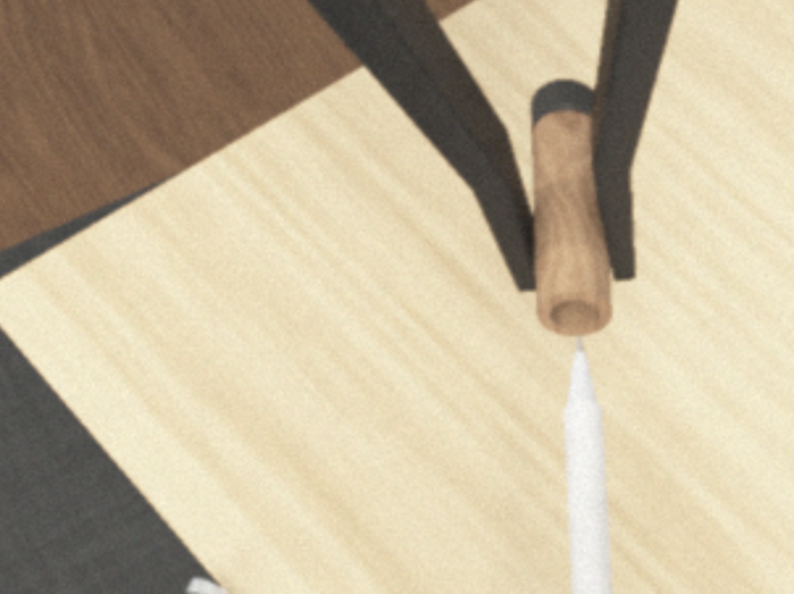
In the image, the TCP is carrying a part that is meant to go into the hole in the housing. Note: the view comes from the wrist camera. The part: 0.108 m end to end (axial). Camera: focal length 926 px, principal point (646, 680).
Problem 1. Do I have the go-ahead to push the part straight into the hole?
Yes. It's lined up and straight, so guide it straight in.
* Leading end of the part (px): (579, 337)
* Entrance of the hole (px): (574, 315)
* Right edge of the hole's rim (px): (599, 314)
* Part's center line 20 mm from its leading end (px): (584, 430)
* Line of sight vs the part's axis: 58°
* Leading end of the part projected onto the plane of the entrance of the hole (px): (578, 315)
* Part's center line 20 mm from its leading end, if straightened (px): (583, 430)
